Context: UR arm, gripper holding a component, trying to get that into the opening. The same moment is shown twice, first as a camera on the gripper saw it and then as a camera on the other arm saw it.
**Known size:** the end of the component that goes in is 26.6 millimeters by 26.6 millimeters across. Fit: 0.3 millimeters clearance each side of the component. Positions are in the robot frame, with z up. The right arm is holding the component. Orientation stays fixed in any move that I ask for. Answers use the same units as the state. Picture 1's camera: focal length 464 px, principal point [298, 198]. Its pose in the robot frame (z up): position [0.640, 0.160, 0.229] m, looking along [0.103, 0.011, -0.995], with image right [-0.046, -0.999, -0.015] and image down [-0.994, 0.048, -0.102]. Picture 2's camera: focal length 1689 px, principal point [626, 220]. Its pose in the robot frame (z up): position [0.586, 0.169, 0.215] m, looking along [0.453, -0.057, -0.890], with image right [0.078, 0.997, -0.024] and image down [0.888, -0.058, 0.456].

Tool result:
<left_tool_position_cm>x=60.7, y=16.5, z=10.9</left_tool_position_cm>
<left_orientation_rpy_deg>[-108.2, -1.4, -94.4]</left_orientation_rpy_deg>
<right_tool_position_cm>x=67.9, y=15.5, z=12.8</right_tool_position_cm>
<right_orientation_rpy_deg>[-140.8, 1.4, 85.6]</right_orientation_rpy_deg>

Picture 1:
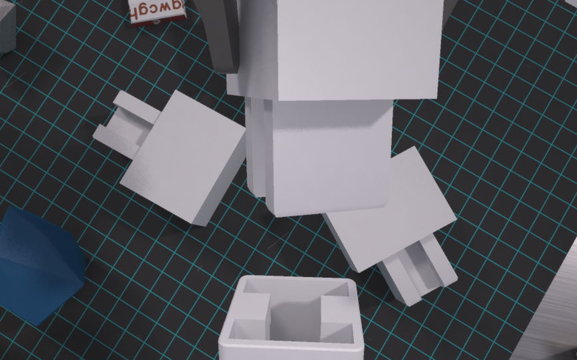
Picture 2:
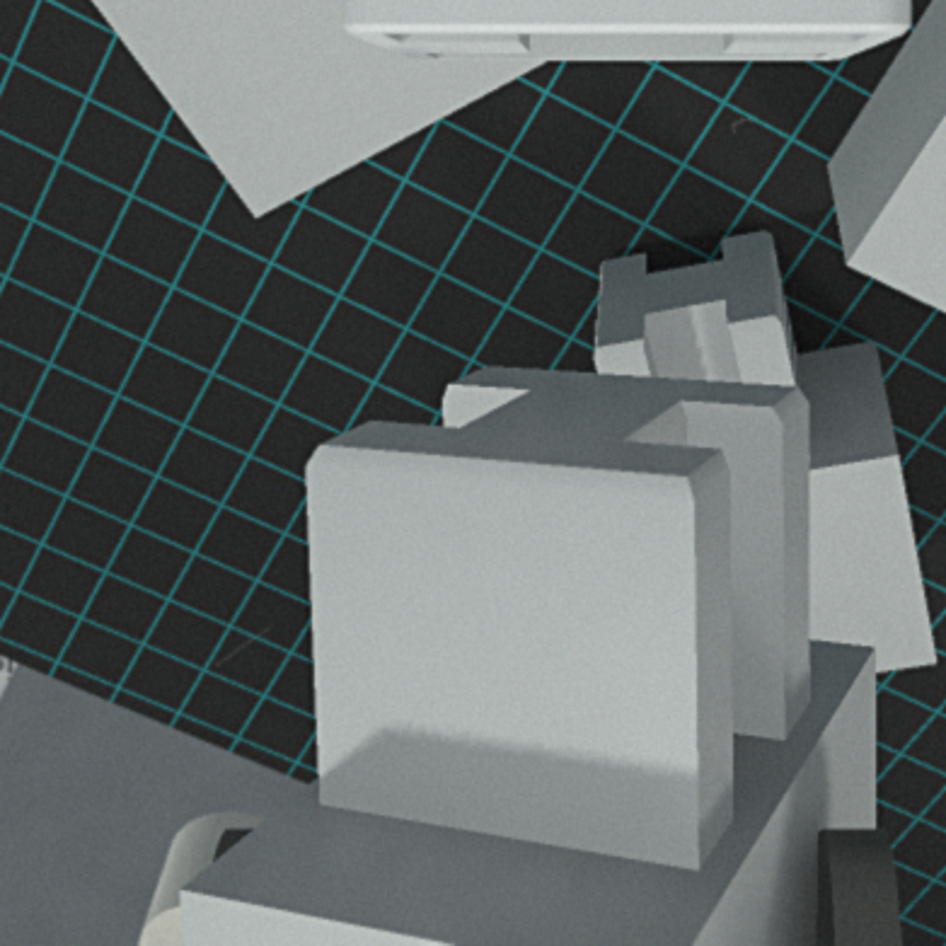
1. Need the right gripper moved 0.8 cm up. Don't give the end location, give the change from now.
x=0.0, y=0.0, z=0.8
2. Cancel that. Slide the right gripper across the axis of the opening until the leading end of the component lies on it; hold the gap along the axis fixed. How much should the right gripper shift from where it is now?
x=-0.3, y=0.4, z=0.8
